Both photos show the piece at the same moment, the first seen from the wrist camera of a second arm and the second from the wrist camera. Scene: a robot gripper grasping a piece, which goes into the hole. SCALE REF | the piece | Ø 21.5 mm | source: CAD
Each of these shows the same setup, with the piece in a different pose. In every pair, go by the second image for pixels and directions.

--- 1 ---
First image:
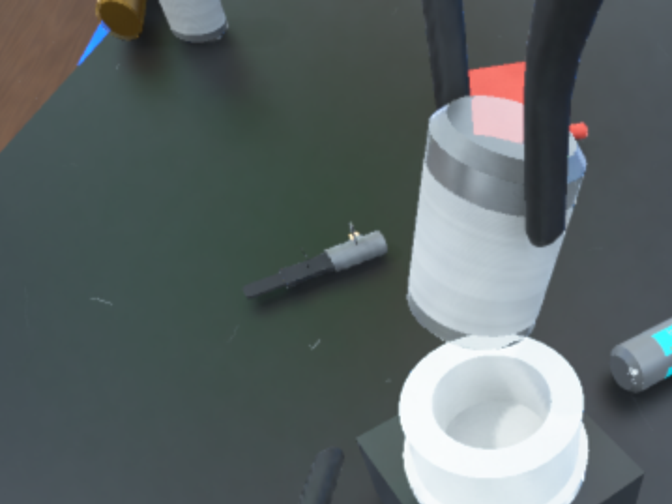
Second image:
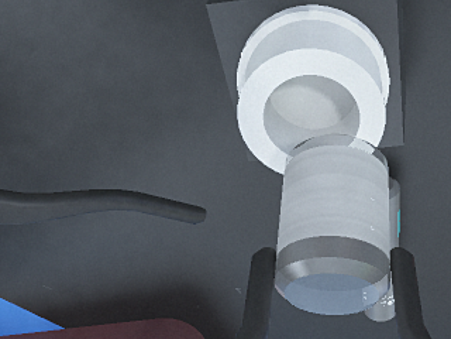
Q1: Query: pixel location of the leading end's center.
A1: [336, 161]
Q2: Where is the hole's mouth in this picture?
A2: [311, 120]
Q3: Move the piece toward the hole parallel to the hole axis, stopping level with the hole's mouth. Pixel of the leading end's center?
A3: [336, 120]
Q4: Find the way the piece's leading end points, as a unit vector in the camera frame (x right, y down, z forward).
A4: [0.03, -0.86, 0.50]

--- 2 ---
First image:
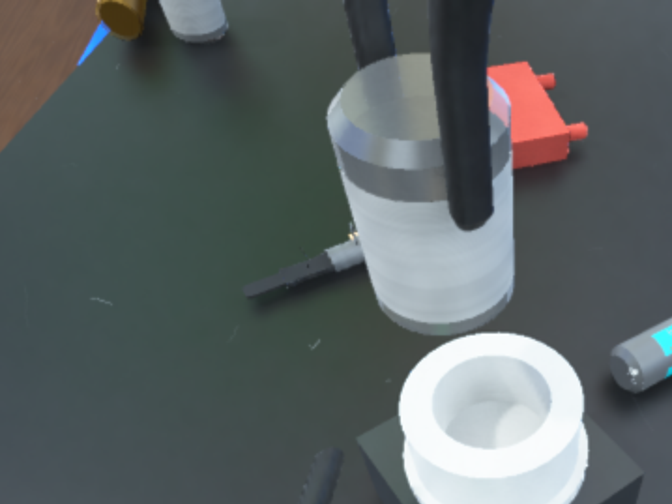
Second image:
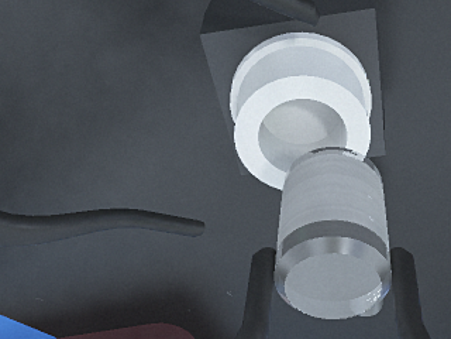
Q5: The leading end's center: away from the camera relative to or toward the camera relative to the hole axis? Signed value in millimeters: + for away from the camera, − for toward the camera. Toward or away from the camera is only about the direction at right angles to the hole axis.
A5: -3
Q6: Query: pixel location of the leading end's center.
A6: [332, 183]
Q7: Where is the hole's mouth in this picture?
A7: [302, 138]
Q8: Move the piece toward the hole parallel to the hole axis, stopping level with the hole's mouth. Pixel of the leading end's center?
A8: [326, 126]
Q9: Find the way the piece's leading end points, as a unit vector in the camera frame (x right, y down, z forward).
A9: [0.00, -0.69, 0.73]

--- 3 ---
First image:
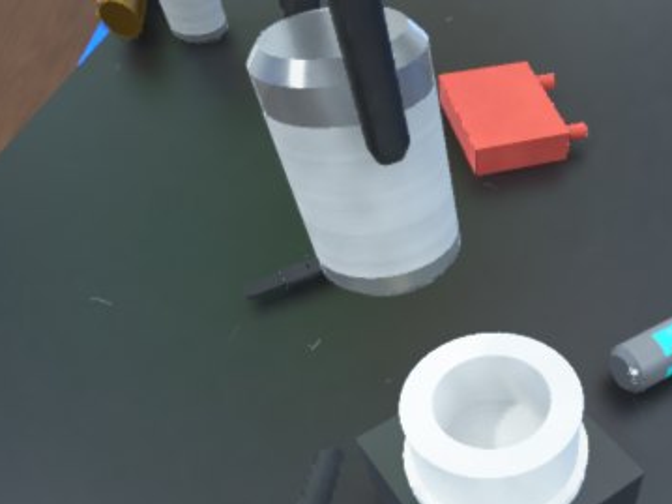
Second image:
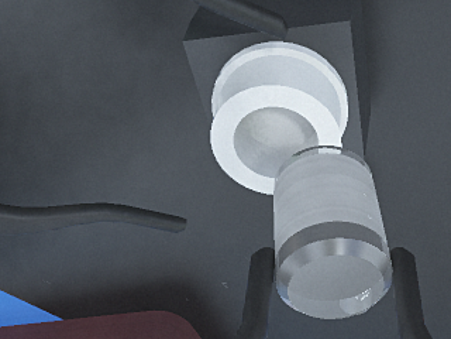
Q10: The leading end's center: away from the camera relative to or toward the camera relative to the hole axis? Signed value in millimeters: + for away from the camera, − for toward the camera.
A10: -10
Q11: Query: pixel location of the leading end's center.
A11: [322, 181]
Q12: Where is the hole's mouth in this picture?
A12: [276, 144]
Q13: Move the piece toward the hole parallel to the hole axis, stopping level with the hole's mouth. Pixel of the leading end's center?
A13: [324, 115]
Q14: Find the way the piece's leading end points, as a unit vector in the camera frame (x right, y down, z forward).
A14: [-0.09, -0.71, 0.70]

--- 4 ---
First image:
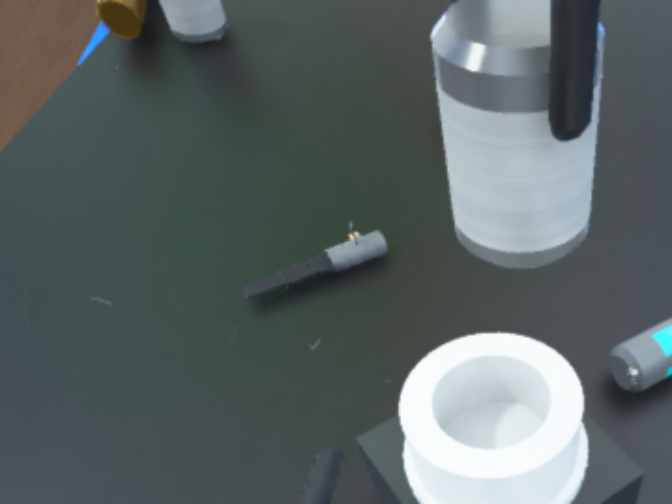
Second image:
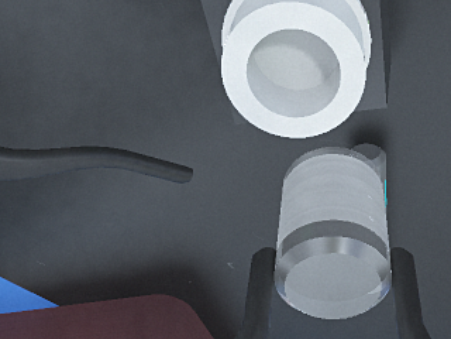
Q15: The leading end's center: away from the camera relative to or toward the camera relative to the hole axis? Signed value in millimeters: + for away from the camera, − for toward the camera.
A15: 12
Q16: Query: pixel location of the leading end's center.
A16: [332, 183]
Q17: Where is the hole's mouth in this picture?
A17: [293, 75]
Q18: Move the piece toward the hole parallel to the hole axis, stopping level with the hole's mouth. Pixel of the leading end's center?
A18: [332, 121]
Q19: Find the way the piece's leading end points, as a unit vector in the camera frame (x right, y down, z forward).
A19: [0.00, -0.69, 0.73]

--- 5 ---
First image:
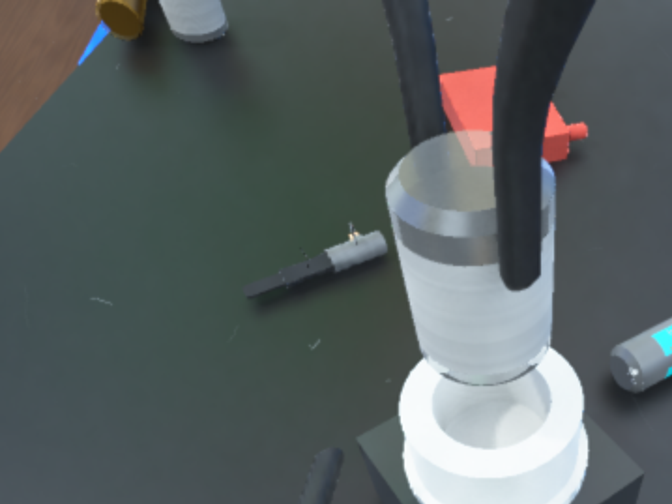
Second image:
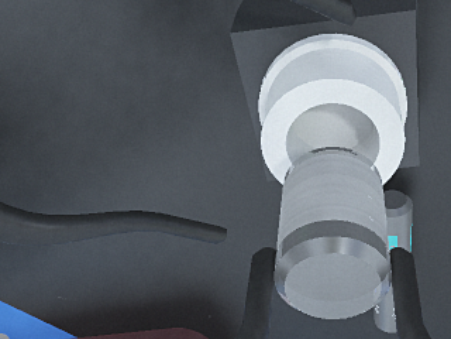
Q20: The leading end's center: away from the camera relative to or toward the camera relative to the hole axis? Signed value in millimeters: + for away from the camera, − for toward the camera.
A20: 0
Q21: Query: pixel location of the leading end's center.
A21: [332, 183]
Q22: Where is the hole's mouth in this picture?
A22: [332, 145]
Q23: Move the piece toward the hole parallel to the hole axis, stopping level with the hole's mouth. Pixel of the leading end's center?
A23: [332, 145]
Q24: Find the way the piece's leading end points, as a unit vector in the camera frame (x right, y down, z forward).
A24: [0.00, -0.69, 0.73]
